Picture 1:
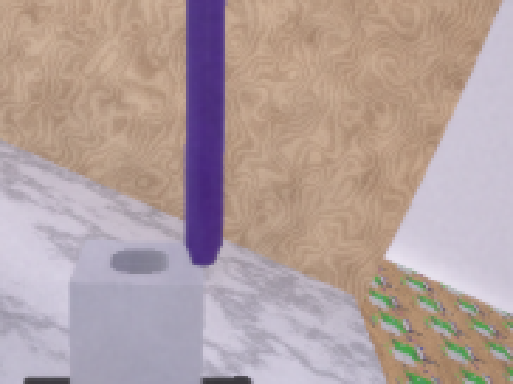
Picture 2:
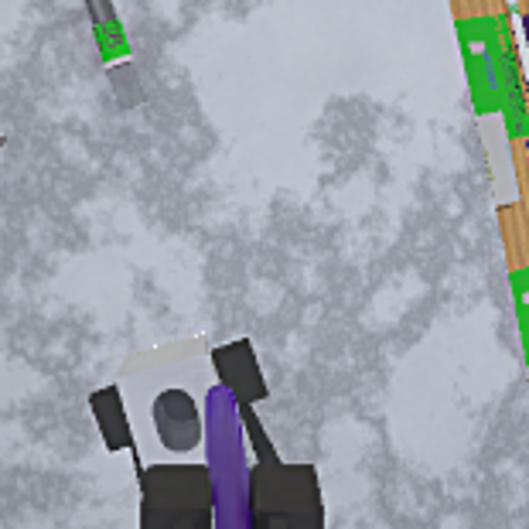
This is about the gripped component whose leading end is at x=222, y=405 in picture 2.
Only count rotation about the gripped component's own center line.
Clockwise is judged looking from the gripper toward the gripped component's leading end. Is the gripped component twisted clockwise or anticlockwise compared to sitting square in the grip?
anticlockwise

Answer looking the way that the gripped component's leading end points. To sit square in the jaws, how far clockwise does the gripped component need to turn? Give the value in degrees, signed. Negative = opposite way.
15

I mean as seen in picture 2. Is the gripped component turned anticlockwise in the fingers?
yes
